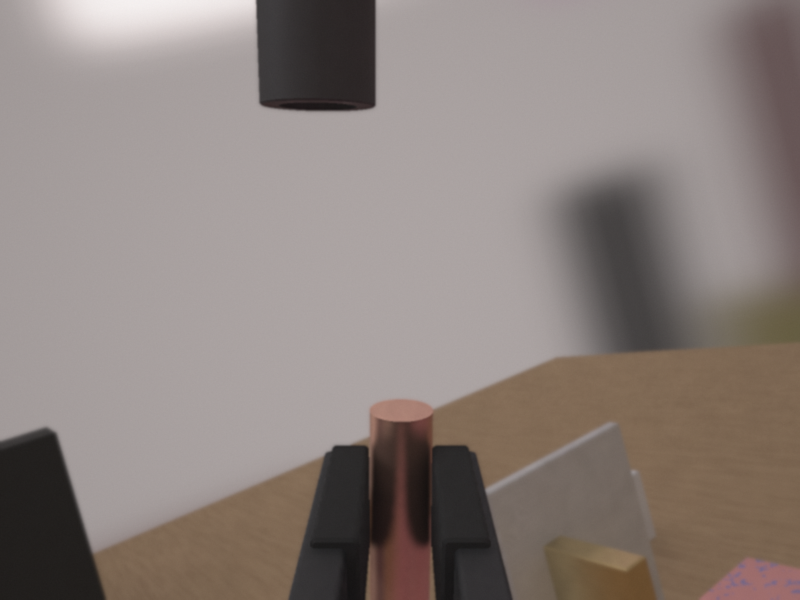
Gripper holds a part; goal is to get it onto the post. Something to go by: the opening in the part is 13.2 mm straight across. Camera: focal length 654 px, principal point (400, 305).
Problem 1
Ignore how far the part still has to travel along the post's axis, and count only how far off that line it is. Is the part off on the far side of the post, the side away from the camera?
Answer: No

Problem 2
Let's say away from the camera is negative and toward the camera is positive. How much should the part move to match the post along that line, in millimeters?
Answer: -6.2 mm

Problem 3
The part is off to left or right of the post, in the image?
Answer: Left
